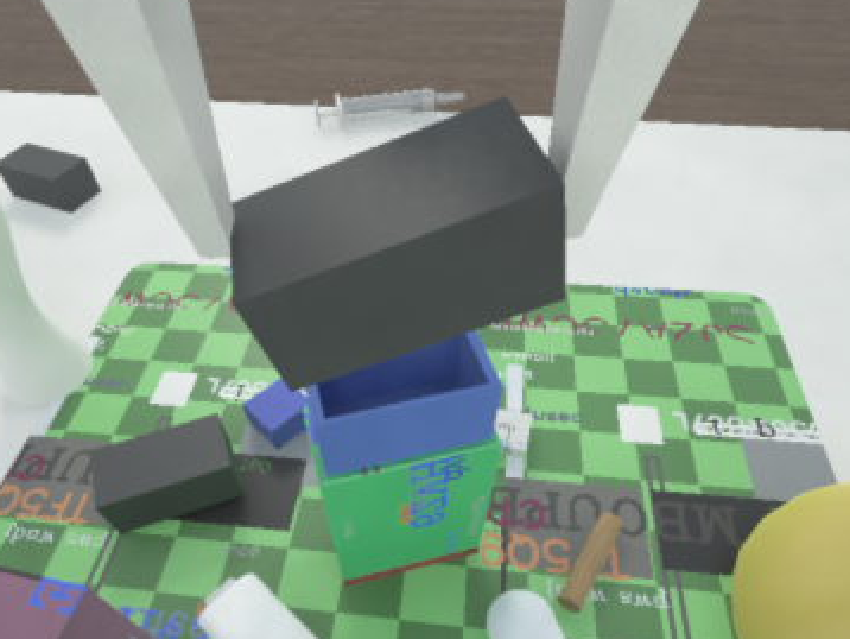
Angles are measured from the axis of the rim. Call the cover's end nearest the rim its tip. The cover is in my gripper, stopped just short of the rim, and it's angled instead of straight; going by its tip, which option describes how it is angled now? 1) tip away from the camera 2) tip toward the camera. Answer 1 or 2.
1
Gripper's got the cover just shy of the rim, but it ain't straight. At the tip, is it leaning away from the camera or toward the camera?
Away
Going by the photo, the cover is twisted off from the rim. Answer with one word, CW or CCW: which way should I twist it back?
CCW
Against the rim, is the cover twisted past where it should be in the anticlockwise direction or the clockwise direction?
clockwise
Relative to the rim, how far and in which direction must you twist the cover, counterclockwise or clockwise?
Twist it 4° counterclockwise.
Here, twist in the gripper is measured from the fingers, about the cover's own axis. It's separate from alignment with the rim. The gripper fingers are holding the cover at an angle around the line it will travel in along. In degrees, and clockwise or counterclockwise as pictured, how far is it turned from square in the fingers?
9 degrees, counterclockwise
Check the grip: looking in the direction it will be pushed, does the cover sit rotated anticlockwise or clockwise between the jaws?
It sits rotated anticlockwise between the jaws.
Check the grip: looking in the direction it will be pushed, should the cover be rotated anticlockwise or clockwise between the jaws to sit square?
It should be rotated clockwise between the jaws.
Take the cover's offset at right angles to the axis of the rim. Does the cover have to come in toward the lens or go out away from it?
out
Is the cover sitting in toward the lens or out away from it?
in
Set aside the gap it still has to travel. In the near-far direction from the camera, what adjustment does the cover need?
Move it farther from the camera.
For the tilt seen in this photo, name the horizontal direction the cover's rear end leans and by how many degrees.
Left, 14°
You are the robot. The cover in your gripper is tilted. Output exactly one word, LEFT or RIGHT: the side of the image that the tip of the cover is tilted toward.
RIGHT
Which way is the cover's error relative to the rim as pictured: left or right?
Right
